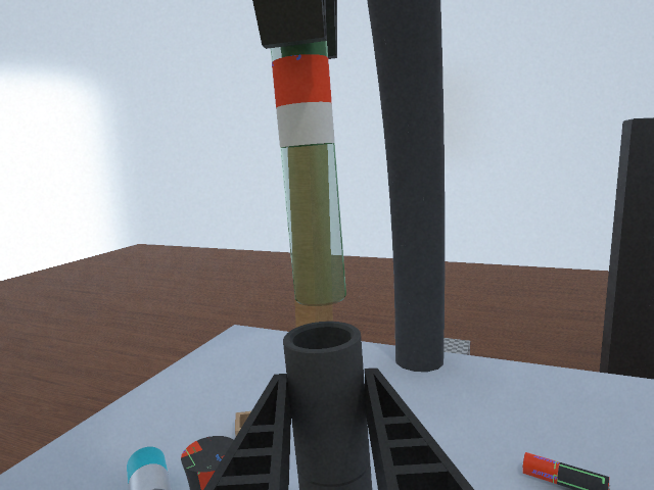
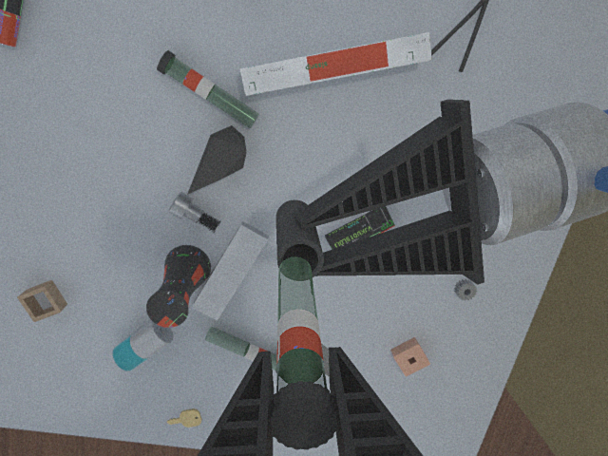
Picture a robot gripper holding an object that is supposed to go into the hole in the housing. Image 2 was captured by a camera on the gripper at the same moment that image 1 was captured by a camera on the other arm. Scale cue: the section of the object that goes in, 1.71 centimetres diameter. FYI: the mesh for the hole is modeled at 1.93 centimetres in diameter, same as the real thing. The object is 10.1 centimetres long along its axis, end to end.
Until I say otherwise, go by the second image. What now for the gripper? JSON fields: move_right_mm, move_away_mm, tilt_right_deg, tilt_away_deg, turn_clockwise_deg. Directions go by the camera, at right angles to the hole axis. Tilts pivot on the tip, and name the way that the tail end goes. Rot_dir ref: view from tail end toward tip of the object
{"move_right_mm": 3.7, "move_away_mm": 0.4, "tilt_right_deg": 1, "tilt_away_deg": 0, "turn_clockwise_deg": 0}
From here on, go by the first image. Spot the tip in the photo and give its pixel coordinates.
(320, 298)
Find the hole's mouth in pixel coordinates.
(321, 335)
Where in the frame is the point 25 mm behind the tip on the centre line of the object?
(314, 224)
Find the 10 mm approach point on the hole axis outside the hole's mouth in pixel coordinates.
(319, 306)
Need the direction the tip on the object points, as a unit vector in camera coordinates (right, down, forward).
[0.09, 0.98, 0.18]
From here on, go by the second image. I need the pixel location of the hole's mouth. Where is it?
(300, 260)
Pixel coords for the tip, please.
(294, 270)
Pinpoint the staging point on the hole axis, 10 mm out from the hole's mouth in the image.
(301, 269)
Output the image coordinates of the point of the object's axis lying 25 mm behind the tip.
(296, 295)
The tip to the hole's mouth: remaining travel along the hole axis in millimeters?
11.2 mm
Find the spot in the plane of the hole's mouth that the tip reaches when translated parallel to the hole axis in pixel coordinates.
(293, 261)
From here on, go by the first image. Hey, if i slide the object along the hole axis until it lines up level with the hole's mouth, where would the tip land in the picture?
(323, 330)
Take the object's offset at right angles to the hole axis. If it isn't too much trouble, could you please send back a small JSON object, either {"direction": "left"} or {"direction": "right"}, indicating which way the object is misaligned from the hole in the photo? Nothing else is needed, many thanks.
{"direction": "right"}
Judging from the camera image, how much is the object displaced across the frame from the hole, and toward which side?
0.8 mm toward the right
